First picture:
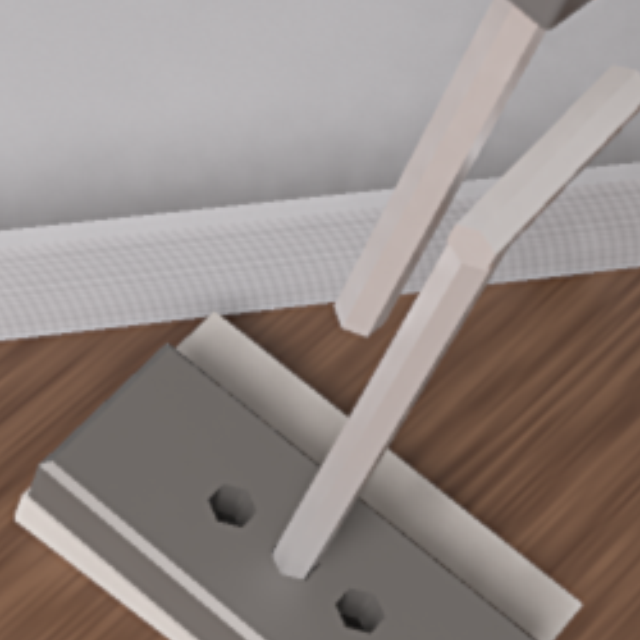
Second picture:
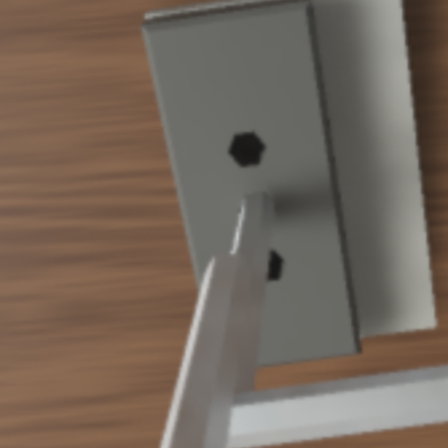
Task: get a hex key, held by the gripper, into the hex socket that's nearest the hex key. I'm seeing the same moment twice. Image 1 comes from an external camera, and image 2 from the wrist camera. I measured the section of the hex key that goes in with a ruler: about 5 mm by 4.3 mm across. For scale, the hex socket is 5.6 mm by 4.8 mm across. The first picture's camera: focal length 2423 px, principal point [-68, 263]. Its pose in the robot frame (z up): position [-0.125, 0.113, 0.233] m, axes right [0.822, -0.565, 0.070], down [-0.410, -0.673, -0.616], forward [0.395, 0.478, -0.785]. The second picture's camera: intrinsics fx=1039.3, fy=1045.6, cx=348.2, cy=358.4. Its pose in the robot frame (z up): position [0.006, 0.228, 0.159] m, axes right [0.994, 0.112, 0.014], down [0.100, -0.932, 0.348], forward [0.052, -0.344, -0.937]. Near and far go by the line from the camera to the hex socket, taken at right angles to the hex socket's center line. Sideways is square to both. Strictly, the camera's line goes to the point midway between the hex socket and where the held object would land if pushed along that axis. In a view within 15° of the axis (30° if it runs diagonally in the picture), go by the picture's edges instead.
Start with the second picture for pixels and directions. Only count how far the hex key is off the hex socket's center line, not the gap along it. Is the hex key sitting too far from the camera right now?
Yes
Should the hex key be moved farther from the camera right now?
No
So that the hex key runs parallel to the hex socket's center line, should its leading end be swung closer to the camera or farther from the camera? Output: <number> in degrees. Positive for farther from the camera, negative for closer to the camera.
-0.1
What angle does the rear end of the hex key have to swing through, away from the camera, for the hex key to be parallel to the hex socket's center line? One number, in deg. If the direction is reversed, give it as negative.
+0.1
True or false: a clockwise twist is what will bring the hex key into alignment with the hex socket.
False
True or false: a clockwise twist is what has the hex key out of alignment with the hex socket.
True
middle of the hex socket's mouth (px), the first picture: [232, 505]
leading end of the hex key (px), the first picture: [358, 316]
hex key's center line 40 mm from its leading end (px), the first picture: [500, 51]
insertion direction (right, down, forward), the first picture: [-0.15, 0.56, 0.82]
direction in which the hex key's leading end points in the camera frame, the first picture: [-0.15, 0.56, 0.82]
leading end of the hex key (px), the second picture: [229, 271]
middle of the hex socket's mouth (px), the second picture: [247, 149]
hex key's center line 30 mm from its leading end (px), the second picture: [202, 407]
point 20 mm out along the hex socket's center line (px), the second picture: [237, 191]
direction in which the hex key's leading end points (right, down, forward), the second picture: [-0.03, -0.44, 0.90]
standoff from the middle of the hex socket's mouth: 41 mm
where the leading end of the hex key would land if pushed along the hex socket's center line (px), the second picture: [250, 165]
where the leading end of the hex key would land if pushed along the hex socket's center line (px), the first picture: [249, 518]
